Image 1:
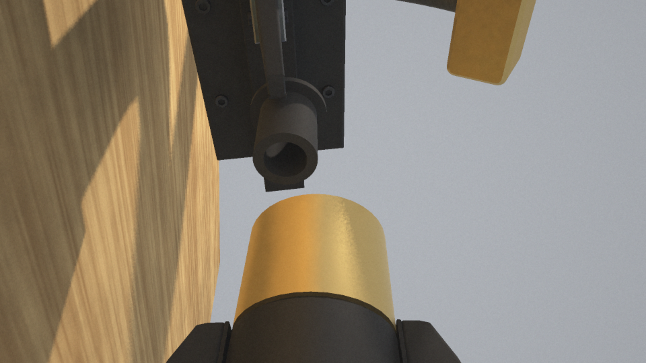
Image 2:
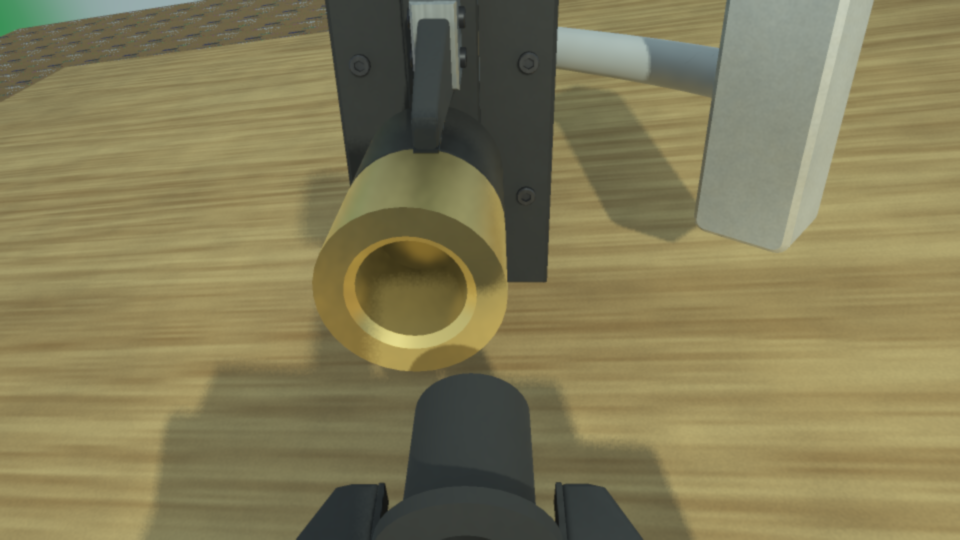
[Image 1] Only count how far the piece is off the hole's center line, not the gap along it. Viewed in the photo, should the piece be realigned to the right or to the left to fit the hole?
Right
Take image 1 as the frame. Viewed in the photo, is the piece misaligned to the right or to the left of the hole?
Left
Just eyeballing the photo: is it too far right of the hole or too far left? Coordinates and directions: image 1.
It's too far left.
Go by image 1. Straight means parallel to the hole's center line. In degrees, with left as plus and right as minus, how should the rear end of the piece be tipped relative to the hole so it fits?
-2°
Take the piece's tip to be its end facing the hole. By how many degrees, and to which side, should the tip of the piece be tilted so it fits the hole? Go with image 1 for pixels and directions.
2° to the left
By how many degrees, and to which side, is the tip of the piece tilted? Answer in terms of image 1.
2° to the right
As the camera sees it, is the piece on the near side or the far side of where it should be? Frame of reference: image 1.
the near side
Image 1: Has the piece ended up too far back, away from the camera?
No
